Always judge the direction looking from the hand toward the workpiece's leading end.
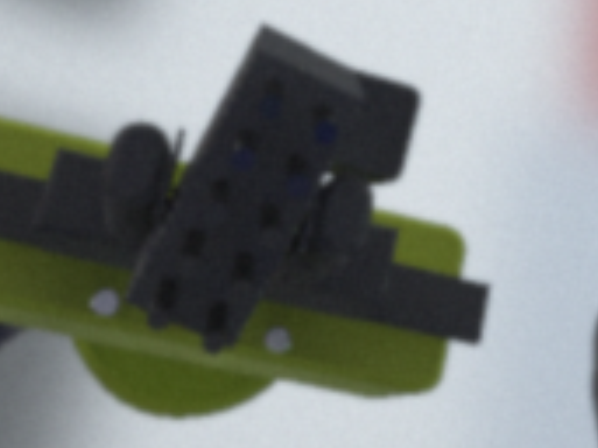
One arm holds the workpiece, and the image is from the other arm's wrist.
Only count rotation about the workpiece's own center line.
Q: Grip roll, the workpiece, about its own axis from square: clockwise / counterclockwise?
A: Counterclockwise

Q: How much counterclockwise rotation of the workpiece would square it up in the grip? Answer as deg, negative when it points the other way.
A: -12
